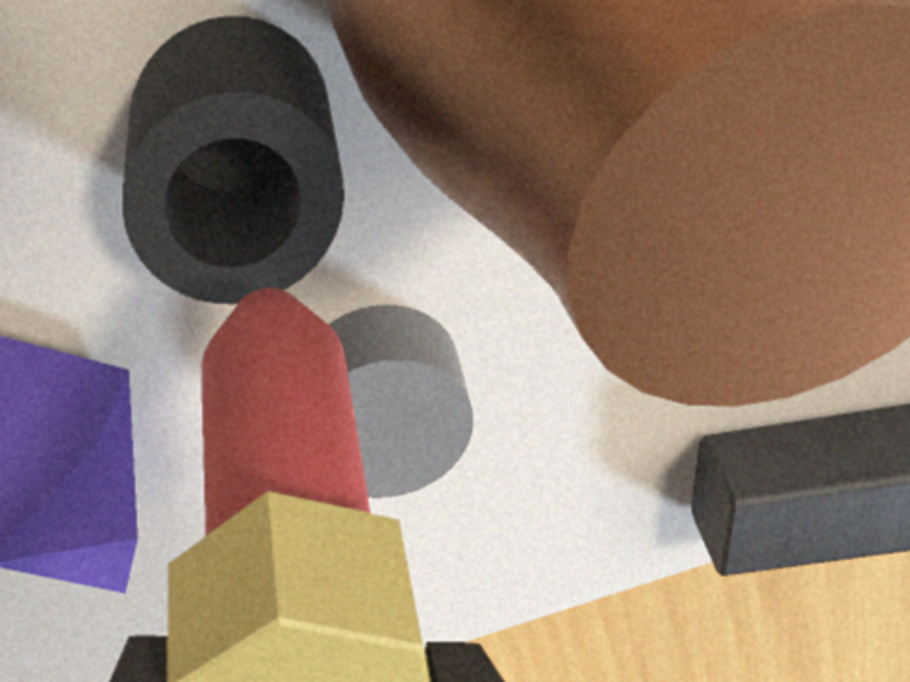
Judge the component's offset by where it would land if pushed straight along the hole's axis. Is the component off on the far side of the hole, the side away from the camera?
Yes
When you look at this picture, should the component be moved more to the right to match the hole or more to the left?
left
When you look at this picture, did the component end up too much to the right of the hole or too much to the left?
right
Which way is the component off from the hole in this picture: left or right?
right
